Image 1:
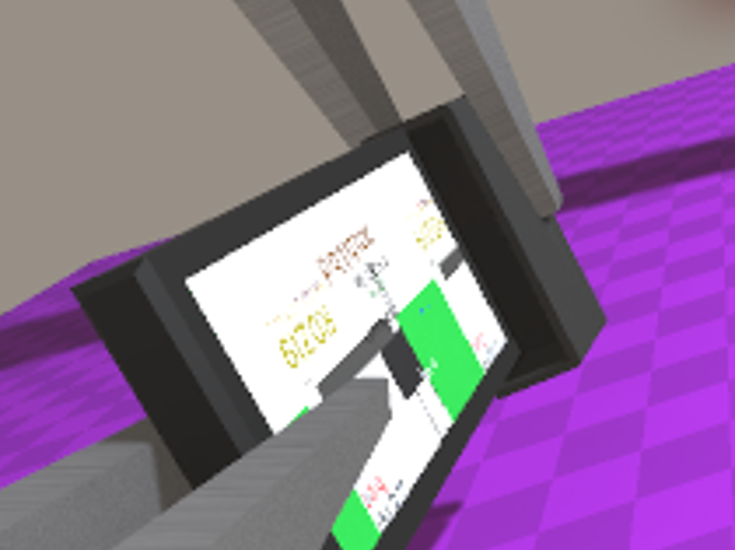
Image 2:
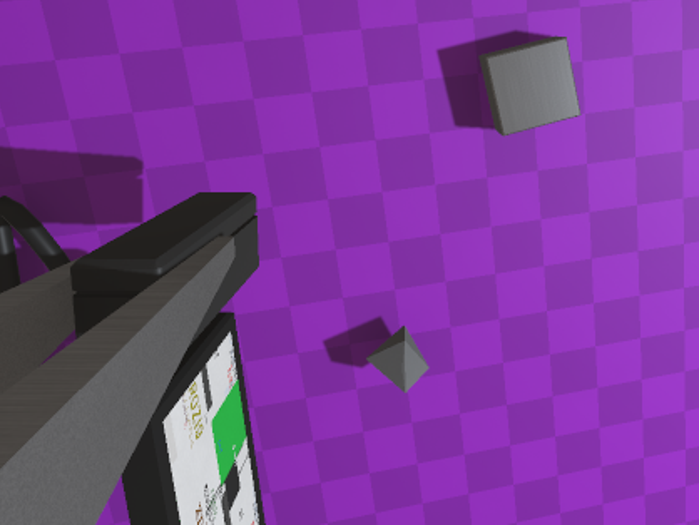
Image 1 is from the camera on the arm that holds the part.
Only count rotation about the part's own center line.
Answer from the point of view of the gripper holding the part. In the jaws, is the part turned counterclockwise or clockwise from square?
counterclockwise
